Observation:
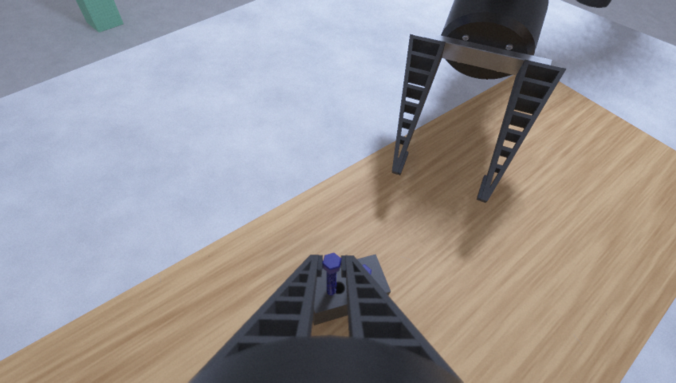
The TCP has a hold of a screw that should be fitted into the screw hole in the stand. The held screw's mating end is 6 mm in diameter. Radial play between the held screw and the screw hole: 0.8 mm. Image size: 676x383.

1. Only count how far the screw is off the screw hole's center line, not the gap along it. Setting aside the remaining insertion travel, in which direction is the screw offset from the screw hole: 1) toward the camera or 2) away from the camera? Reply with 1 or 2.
1
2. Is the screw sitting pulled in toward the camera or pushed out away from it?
Pulled in toward the camera, 3.2 mm.
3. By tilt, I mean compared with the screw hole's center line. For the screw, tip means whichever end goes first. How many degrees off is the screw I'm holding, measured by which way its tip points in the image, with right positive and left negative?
4°
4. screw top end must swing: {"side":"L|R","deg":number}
{"side":"R","deg":4}
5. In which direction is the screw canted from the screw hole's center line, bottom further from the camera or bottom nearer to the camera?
Nearer
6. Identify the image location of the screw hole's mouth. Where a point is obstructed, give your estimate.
(338, 287)
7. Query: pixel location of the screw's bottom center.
(331, 291)
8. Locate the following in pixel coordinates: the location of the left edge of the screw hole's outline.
(332, 286)
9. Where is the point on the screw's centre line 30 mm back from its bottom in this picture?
(331, 268)
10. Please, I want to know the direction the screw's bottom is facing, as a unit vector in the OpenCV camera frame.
[-0.03, 0.64, 0.77]
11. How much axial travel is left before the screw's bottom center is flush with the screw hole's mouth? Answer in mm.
0.4 mm
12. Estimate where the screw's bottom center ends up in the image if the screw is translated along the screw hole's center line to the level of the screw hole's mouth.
(331, 291)
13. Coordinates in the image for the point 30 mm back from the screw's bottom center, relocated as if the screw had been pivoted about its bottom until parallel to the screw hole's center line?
(334, 270)
